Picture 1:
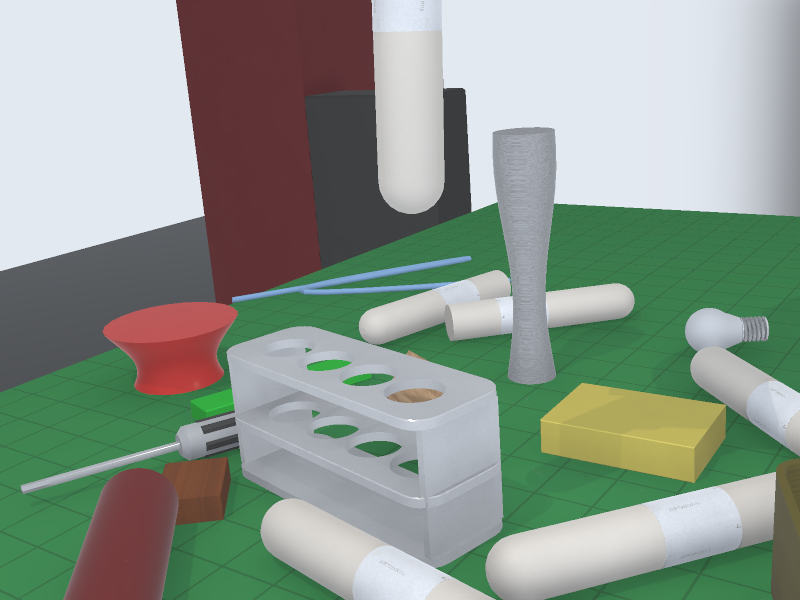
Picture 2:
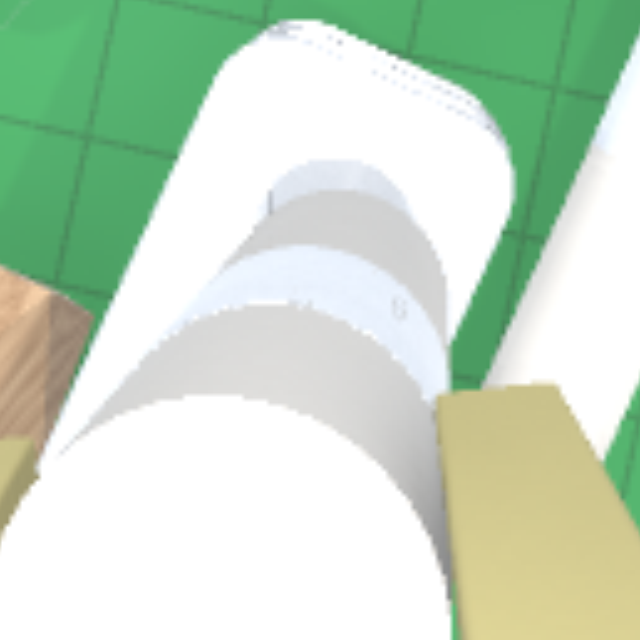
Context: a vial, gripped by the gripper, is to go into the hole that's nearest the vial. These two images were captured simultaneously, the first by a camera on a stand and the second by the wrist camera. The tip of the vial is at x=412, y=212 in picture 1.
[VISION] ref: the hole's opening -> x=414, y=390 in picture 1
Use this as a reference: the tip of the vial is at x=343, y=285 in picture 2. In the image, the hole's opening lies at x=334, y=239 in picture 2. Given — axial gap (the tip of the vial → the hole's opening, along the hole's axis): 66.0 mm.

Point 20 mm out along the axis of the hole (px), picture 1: x=410, y=338
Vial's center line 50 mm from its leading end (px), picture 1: x=408, y=59
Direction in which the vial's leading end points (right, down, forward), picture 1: [0.03, 0.96, 0.28]
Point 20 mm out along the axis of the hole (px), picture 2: x=329, y=263
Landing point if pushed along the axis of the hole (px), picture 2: x=358, y=201
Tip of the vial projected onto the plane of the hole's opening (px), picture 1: x=424, y=395
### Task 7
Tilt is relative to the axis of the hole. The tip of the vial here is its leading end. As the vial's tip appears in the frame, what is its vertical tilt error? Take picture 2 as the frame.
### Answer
Tip tilted down
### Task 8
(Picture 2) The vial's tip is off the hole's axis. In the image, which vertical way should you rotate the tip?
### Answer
Up
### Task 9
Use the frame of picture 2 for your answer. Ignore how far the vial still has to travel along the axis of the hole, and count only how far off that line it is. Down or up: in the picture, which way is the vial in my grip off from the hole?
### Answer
up
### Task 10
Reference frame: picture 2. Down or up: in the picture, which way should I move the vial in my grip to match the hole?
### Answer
down
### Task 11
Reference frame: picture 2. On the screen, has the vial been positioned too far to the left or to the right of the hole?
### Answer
It has been positioned too far to the right.
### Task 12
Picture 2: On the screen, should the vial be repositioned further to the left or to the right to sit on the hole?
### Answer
It should be repositioned further to the left.
